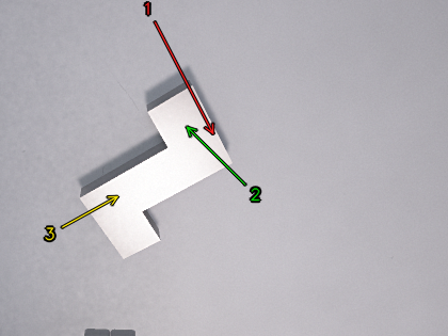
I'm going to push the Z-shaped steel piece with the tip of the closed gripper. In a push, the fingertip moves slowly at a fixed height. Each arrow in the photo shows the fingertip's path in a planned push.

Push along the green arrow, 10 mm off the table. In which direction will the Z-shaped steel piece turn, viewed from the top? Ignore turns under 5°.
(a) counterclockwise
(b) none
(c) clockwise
a
